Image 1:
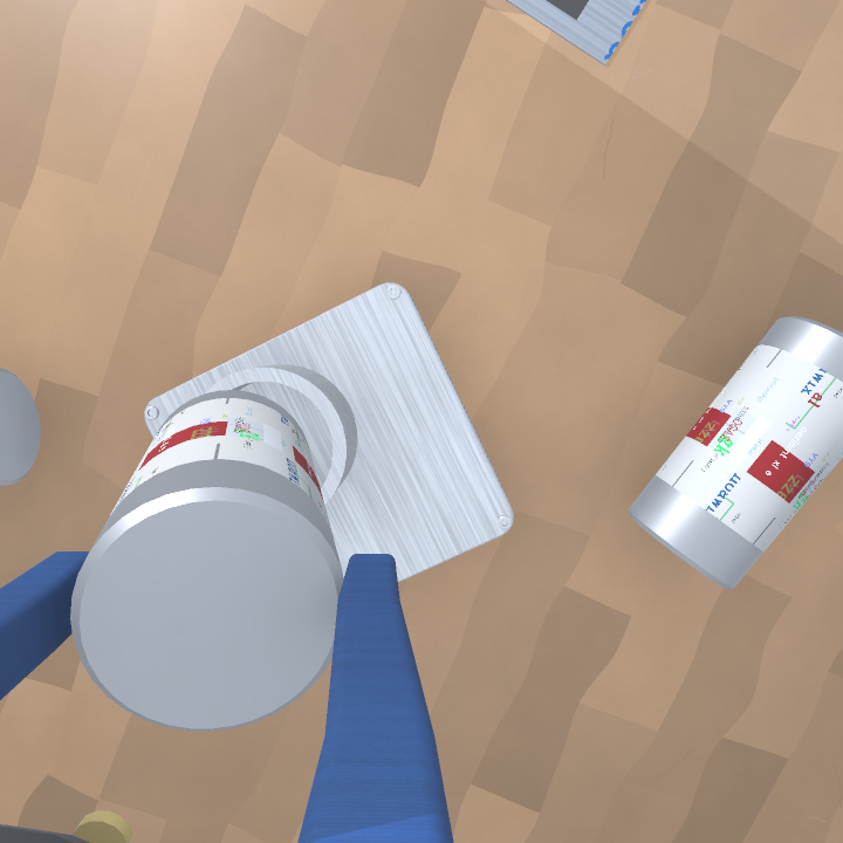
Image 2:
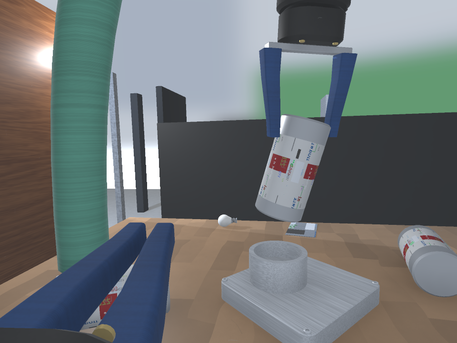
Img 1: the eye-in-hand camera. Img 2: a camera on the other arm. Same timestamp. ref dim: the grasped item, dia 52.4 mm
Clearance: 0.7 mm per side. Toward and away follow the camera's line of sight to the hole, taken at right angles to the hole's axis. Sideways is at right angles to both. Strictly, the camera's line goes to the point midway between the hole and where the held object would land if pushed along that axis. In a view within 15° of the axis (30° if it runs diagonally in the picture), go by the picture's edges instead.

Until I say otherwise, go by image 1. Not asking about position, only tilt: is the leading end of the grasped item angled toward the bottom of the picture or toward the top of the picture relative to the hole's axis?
Up
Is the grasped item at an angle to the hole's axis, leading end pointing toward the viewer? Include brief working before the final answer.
Leading end at (232, 465)
50 mm back along its center line: (226, 518)
If it were straight, that would be at (174, 499)
The difference has a component of 30.5 px toward the viewer
At about 3.59 px/mm, that's 30.5 / 3.59 = 8.5 mm
Its back end leans asin(8.5 / 50) = 10° that way, so its leading end points away from the viewer
Final answer: No
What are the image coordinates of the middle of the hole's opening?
(265, 449)
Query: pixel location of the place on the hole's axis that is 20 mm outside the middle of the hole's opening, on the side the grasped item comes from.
(251, 457)
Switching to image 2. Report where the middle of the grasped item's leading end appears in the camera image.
(277, 213)
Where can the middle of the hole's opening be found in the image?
(277, 250)
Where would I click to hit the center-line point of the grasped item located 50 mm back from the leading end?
(290, 170)
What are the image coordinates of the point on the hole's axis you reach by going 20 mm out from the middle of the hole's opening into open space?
(277, 233)
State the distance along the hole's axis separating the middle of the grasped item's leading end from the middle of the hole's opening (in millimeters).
43.0 mm
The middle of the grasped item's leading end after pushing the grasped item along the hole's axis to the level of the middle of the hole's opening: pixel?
(277, 250)
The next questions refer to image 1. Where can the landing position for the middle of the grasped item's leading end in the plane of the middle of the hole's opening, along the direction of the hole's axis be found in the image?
(265, 446)
